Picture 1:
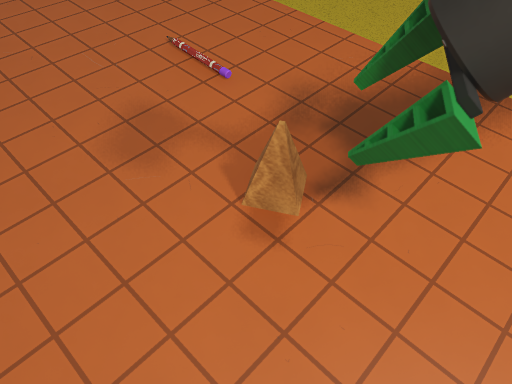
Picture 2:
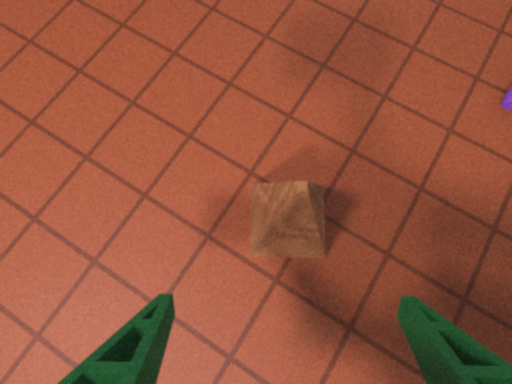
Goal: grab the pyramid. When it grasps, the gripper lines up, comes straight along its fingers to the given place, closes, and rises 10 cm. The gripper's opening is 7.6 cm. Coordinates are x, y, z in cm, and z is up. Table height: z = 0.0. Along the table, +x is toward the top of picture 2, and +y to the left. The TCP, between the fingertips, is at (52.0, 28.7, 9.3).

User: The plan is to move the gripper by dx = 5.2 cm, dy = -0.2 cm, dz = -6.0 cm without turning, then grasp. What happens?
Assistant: It's held firmly, and lifts cleanly.
